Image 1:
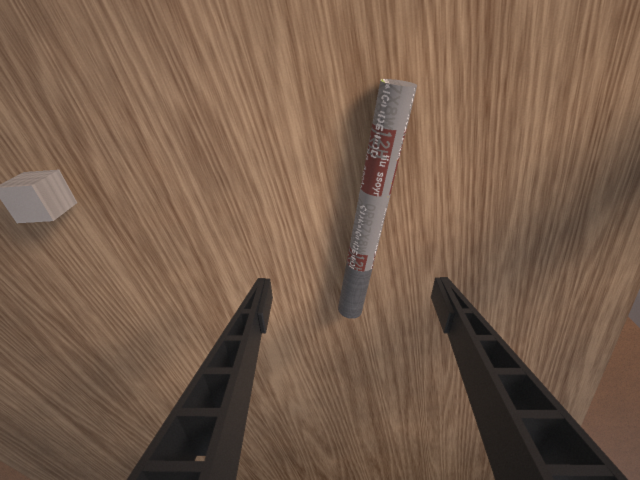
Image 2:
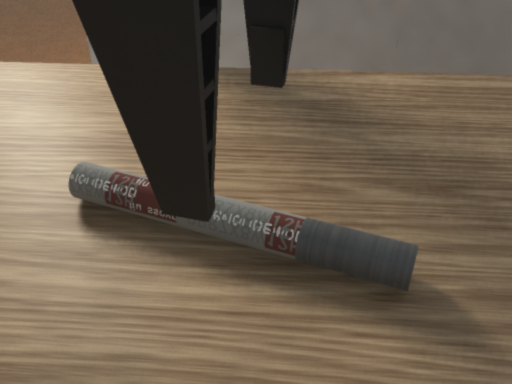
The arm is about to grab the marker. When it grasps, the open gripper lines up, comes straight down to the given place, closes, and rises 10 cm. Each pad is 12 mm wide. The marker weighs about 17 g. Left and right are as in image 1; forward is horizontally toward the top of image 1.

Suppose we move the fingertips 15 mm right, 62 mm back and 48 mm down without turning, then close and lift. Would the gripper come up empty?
No

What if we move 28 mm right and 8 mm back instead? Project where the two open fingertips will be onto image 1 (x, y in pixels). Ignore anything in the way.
(332, 300) and (490, 300)

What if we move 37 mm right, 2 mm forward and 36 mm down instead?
(348, 241) and (484, 240)

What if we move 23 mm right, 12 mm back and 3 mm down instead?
(321, 303) and (473, 302)

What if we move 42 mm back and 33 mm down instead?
(284, 301) and (405, 301)

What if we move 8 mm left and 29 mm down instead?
(264, 250) and (402, 249)

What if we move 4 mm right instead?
(280, 287) and (441, 287)

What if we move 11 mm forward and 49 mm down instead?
(282, 213) and (413, 211)

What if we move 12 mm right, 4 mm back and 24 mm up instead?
(293, 335) and (475, 334)
